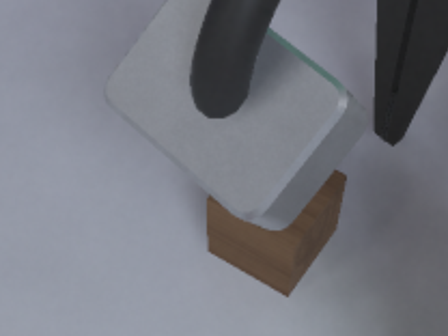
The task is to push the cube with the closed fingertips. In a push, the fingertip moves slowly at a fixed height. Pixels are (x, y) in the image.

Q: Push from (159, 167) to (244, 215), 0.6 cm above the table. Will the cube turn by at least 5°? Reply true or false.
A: false
